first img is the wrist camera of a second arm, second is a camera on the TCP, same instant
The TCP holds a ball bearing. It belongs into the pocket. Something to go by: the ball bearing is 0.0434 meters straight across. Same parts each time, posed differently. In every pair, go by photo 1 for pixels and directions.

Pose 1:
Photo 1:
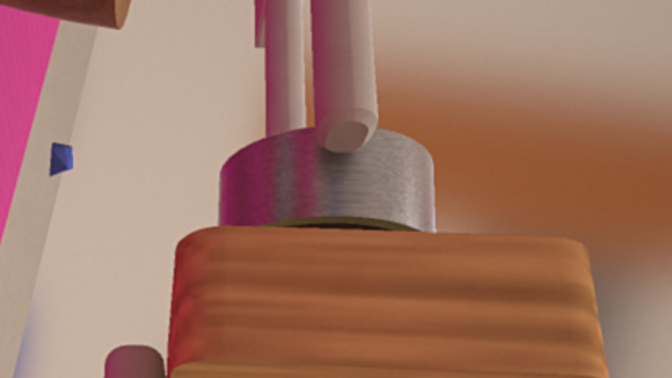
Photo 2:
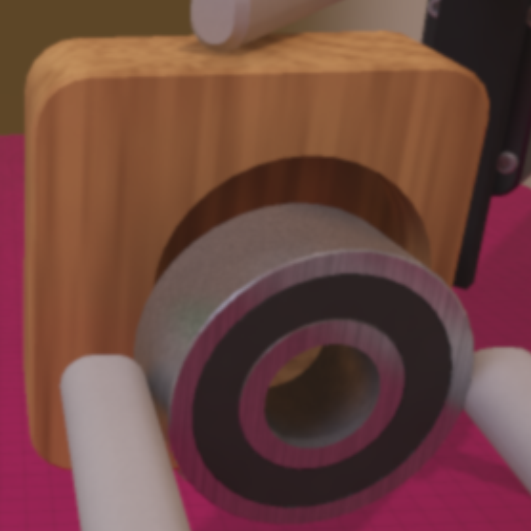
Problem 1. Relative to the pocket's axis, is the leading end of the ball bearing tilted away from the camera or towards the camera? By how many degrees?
7 degrees away

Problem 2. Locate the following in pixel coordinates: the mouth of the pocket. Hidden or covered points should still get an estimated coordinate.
(348, 291)

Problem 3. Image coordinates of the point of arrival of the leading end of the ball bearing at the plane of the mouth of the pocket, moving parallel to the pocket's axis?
(323, 300)

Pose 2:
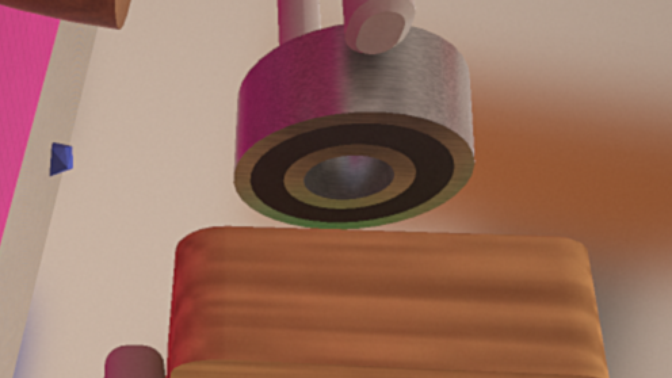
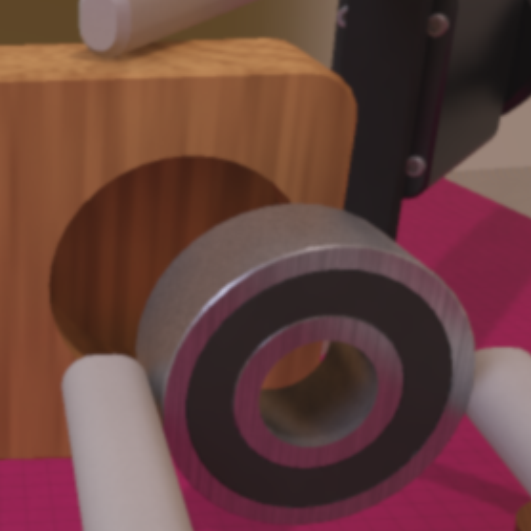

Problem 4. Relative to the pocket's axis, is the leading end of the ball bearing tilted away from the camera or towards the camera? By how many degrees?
2 degrees away

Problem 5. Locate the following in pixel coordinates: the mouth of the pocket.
(348, 291)

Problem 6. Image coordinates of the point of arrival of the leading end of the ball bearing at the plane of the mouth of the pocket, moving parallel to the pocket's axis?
(352, 265)

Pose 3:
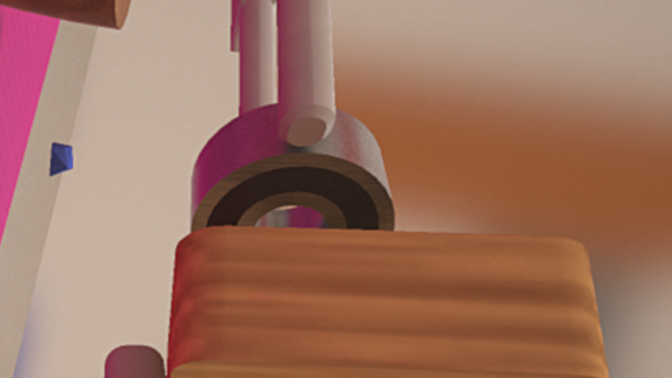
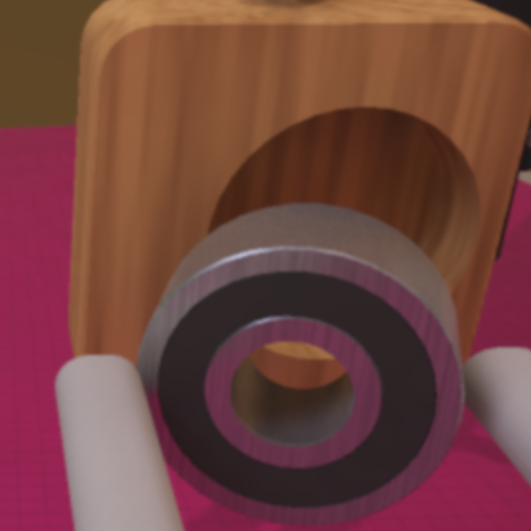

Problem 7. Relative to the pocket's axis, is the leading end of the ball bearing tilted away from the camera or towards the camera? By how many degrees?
19 degrees towards

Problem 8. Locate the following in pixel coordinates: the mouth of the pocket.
(348, 291)

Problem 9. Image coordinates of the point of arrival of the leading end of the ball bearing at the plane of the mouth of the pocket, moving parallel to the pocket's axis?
(291, 308)
